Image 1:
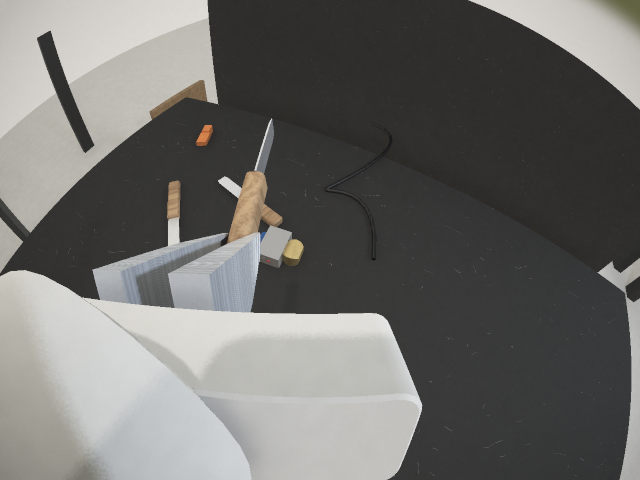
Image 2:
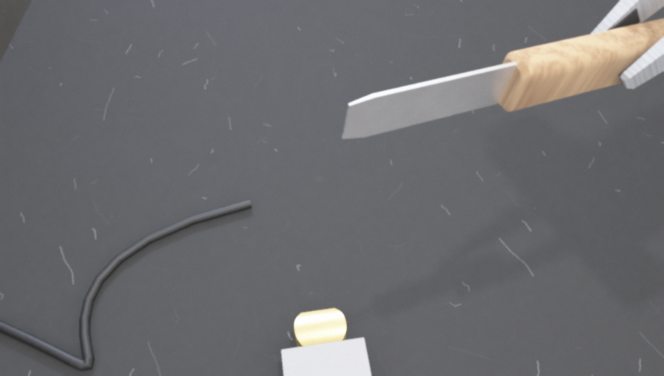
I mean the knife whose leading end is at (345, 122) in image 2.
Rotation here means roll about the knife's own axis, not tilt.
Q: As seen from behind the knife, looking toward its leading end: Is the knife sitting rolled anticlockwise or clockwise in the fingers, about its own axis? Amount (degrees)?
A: 0°

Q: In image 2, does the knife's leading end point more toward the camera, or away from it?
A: Toward
